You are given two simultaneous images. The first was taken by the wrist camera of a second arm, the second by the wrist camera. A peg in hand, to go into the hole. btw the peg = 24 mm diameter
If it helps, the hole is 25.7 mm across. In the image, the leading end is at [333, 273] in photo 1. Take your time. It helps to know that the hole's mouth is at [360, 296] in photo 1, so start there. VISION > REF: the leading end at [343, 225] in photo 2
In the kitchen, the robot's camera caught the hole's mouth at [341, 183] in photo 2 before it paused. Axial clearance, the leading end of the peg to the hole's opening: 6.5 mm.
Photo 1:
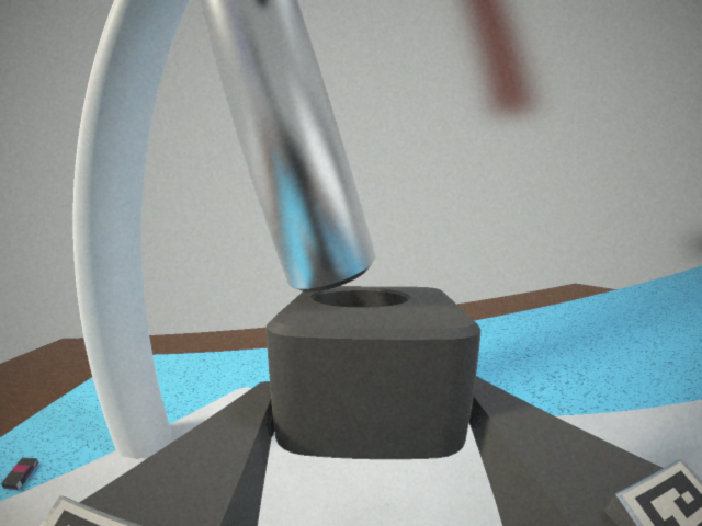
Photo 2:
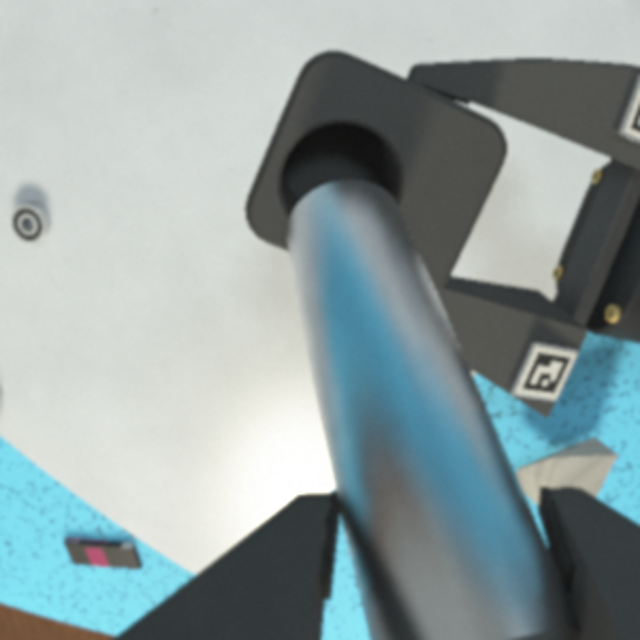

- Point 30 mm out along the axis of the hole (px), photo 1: [361, 185]
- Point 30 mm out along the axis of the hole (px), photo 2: [351, 214]
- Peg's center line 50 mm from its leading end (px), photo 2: [401, 412]
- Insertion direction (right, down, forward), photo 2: [-0.15, -0.29, 0.95]
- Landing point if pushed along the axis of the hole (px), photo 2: [341, 218]
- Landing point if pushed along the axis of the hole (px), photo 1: [333, 298]
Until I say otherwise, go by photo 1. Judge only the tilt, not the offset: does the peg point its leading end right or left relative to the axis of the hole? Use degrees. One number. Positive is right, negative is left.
+16.7
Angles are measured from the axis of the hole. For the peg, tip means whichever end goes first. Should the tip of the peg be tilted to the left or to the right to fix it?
The tip should be tilted to the left.
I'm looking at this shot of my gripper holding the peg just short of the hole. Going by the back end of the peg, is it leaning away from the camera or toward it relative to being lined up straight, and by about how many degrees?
Toward the camera, 12.7°
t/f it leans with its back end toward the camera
true
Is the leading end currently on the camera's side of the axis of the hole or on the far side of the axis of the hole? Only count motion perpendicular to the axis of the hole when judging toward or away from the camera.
Camera's side
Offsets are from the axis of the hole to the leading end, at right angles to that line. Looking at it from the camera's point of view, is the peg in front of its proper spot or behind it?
front
